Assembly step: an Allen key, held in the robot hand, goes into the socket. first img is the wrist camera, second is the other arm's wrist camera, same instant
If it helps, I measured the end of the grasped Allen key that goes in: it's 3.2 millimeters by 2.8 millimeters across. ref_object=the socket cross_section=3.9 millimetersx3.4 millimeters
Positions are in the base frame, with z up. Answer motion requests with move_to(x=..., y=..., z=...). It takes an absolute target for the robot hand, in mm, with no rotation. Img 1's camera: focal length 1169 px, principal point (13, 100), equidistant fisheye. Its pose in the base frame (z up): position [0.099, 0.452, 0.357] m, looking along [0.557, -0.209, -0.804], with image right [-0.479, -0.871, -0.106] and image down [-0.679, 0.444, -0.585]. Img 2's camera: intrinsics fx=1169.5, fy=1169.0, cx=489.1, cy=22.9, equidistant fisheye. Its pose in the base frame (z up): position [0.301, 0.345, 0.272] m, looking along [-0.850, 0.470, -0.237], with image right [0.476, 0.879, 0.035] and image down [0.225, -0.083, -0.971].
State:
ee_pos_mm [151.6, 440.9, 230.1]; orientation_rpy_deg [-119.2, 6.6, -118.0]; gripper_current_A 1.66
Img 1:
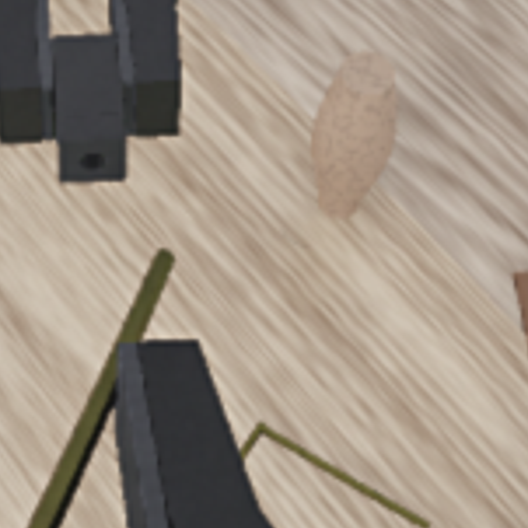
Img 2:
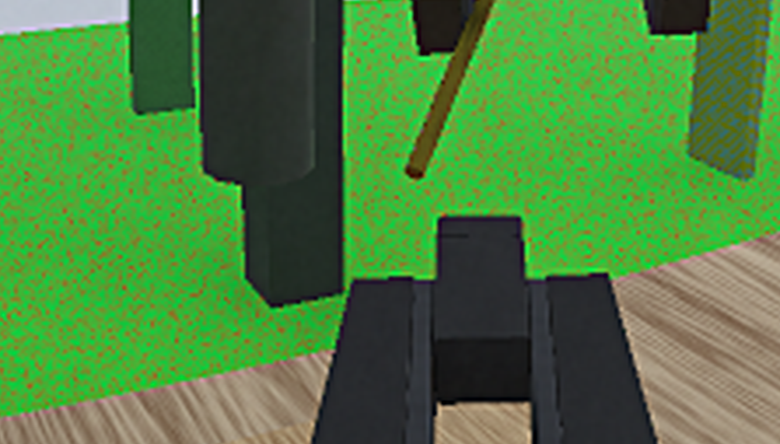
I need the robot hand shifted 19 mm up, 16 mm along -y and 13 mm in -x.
move_to(x=138.6, y=424.9, z=249.1)
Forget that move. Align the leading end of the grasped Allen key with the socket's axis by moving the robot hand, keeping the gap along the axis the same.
move_to(x=155.9, y=448.9, z=231.0)
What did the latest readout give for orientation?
[-119.2, 6.6, -118.0]
